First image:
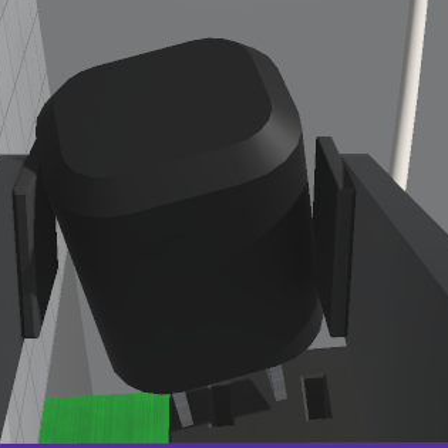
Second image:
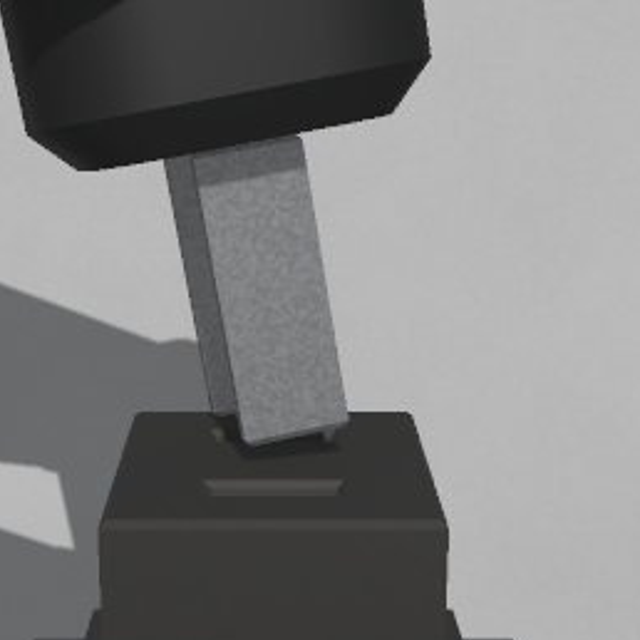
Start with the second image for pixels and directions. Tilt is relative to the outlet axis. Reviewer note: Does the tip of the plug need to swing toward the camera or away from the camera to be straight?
The tip needs to swing 3° away from the camera.
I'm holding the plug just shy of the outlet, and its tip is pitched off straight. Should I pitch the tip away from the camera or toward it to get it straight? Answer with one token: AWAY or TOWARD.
AWAY
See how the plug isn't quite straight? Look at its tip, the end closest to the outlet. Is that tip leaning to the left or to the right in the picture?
Right
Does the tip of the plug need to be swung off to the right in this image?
No.
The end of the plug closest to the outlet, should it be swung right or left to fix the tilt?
It should be swung left.
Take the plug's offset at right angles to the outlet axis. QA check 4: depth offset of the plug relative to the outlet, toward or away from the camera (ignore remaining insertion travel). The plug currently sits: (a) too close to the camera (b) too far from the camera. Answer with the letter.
b
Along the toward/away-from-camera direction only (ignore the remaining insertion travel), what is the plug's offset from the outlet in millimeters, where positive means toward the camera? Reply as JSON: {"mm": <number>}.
{"mm": -5.1}
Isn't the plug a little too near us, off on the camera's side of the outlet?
No
